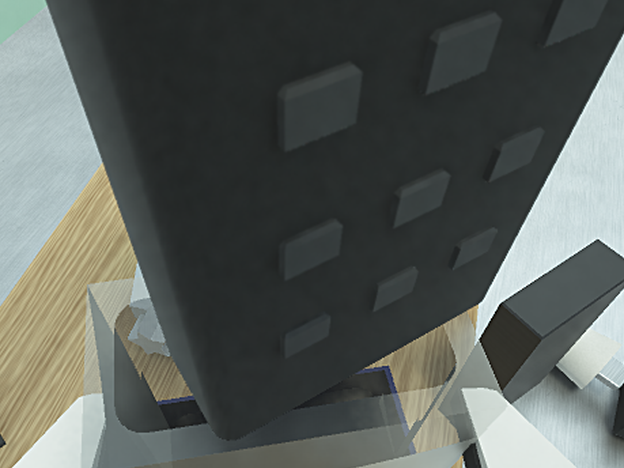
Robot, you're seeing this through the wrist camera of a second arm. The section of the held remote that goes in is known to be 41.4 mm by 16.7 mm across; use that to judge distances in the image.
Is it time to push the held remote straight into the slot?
Not yet. Tilt the held remote's tail end 2° toward the viewer, pivoting on its tip. Roll it 21° clockwise, as seen from its tail end. Move the held remote 6.5 mm to the left and 2.3 mm toward the viewer. Then slide it straight in.
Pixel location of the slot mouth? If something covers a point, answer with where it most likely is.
(280, 340)
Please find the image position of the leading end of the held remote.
(330, 321)
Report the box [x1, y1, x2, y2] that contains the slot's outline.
[114, 260, 465, 437]
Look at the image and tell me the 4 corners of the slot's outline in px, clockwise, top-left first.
(114, 302), (417, 260), (465, 382), (114, 437)
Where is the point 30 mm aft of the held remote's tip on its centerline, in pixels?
(355, 131)
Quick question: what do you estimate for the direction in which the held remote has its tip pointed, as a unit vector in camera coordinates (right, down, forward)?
[0.02, 0.57, 0.82]
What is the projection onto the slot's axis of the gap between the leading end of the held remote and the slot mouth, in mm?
2.1 mm
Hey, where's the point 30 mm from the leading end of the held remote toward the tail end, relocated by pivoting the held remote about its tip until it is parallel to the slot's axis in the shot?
(358, 139)
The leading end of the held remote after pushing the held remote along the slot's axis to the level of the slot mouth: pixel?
(329, 329)
